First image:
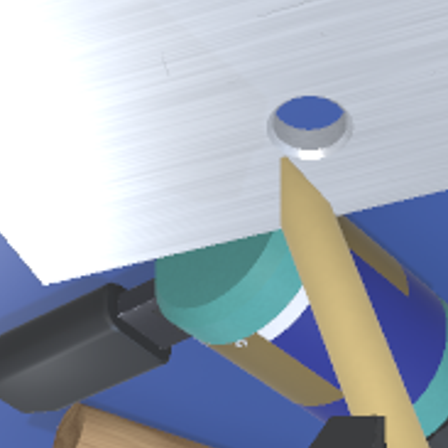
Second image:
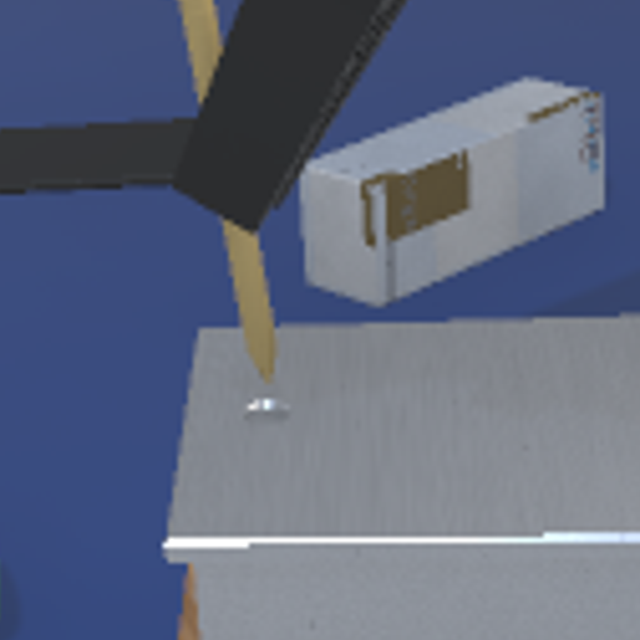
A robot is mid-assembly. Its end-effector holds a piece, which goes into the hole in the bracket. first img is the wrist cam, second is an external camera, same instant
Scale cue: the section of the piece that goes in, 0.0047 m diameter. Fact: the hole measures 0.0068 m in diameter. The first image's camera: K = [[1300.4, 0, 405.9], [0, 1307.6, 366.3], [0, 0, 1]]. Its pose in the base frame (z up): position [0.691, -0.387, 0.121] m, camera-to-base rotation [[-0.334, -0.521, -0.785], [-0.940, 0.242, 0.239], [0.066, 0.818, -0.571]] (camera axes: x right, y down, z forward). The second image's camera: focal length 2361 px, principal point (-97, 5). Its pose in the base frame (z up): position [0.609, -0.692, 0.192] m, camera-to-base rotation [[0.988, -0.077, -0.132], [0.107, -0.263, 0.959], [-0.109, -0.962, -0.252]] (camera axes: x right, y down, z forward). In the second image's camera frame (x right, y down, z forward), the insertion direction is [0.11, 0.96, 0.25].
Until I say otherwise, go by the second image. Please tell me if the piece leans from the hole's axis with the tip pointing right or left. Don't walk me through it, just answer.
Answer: right
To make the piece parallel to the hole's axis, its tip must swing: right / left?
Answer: left
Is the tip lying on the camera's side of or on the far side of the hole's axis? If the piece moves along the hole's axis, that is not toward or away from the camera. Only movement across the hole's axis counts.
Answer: far side
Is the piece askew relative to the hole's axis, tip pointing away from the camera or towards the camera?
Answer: away
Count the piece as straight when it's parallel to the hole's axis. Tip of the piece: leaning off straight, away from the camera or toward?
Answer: Away
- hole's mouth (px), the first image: (310, 128)
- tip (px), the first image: (283, 159)
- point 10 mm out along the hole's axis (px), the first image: (312, 211)
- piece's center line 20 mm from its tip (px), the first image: (351, 331)
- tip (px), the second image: (269, 383)
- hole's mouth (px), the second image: (266, 412)
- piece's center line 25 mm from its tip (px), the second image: (243, 251)
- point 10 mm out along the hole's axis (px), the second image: (261, 351)
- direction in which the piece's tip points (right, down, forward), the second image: [0.22, 0.86, 0.46]
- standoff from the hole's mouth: 3.6 mm
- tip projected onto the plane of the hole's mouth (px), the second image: (270, 405)
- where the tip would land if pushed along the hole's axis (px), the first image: (283, 129)
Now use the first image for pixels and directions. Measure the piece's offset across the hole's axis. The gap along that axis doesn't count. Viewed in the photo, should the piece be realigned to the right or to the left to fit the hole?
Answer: Right
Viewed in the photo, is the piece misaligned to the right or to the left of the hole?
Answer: Left
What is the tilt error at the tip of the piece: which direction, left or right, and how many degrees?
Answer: Left, 15.0°
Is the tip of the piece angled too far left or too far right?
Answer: Too far left
